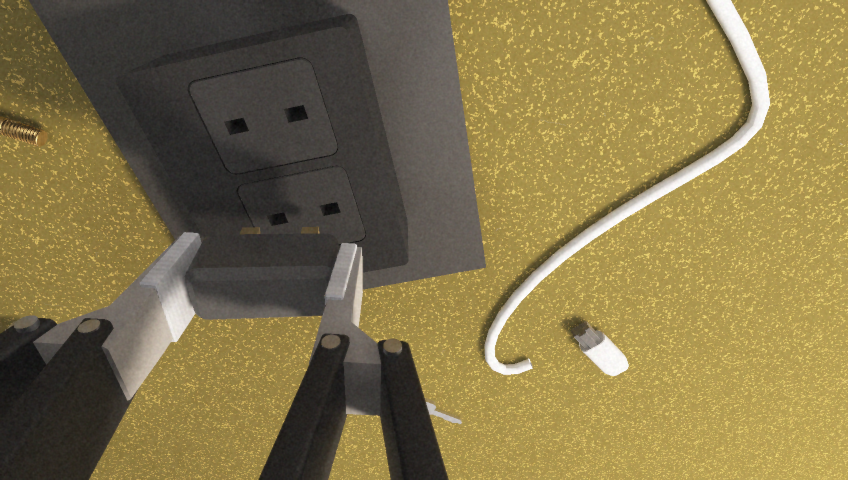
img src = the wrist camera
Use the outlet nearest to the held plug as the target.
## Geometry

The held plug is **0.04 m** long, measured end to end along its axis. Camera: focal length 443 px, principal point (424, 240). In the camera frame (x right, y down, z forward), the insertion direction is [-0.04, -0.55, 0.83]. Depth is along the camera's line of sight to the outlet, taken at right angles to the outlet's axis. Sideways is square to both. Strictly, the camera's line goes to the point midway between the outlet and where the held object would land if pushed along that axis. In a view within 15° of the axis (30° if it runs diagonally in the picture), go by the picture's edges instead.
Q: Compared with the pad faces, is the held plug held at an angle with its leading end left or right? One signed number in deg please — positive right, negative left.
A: -8

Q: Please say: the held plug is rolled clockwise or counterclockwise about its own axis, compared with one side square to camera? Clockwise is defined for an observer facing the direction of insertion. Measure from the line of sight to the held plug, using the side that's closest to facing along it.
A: Counterclockwise

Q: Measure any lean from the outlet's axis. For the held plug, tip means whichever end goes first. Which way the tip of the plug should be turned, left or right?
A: It should be turned to the right.

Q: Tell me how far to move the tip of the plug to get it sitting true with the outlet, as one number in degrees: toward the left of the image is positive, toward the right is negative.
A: -4°

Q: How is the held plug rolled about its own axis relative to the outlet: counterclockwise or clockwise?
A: Clockwise

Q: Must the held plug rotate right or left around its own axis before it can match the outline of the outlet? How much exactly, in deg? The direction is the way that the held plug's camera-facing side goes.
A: Left, 15 degrees

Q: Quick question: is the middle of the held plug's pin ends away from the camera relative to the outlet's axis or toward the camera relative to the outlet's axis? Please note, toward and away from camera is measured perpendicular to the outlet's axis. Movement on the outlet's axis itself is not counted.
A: Away

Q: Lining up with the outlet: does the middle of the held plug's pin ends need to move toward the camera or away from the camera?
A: Toward

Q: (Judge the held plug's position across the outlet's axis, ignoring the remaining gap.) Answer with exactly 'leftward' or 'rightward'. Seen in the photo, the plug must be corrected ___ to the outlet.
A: rightward

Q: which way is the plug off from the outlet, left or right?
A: left

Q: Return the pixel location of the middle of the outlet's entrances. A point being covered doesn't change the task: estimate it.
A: (303, 214)

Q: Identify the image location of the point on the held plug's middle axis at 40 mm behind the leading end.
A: (263, 299)

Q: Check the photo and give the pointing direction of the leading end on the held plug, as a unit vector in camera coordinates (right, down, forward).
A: [-0.12, -0.55, 0.83]

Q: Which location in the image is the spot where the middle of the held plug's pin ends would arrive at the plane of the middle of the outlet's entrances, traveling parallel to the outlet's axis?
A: (287, 217)

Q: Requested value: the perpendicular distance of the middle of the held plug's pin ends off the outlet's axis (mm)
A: 7.1 mm
